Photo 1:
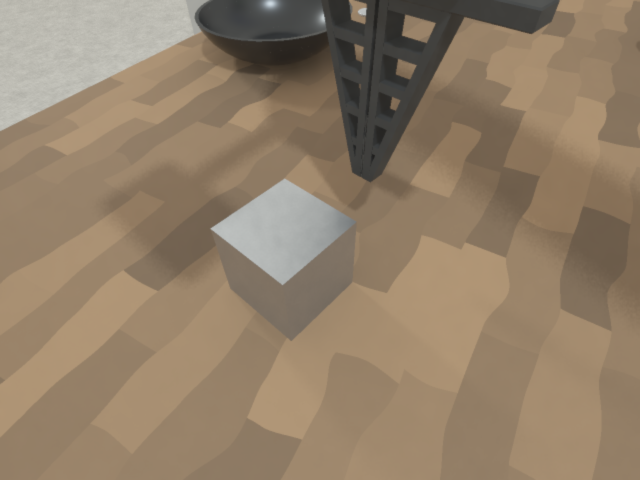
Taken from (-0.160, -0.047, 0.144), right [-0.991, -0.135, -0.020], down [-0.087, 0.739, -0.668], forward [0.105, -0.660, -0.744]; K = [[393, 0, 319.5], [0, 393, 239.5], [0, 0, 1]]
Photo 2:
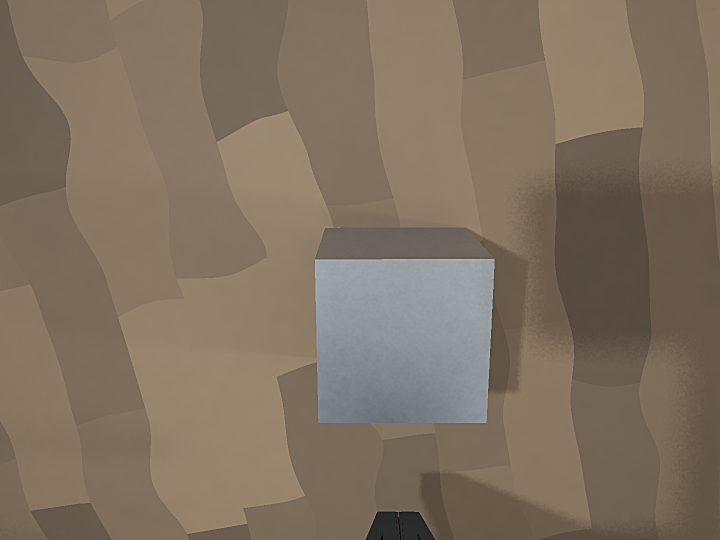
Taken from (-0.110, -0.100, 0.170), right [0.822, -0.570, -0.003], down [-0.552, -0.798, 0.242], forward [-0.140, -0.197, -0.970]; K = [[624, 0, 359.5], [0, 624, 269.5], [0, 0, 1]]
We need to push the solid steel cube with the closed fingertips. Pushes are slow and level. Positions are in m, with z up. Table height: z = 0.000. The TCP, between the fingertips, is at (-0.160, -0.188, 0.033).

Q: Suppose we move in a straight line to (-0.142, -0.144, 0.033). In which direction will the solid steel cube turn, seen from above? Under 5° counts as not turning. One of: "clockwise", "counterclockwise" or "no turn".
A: clockwise
